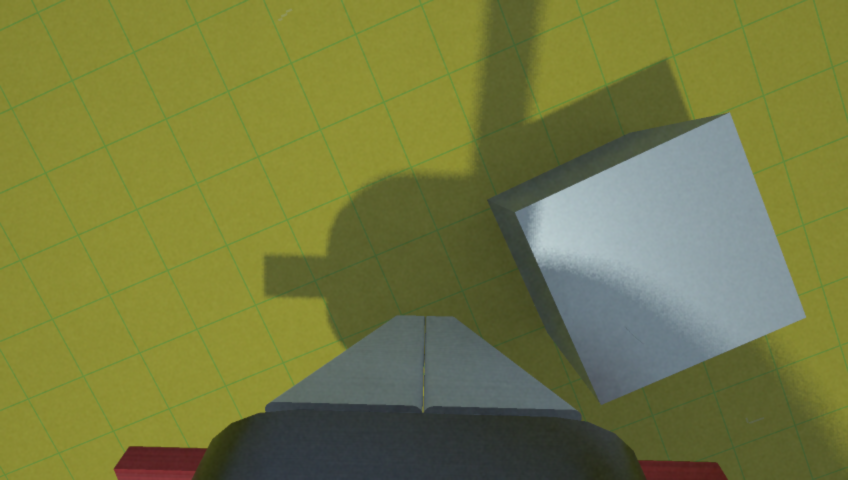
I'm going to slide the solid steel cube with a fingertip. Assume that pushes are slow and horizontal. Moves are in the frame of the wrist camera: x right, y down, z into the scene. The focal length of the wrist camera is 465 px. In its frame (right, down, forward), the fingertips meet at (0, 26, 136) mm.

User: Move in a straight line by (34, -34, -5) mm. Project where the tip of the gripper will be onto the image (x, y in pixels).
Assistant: (545, 211)

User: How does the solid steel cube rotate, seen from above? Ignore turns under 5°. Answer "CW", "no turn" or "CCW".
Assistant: CW
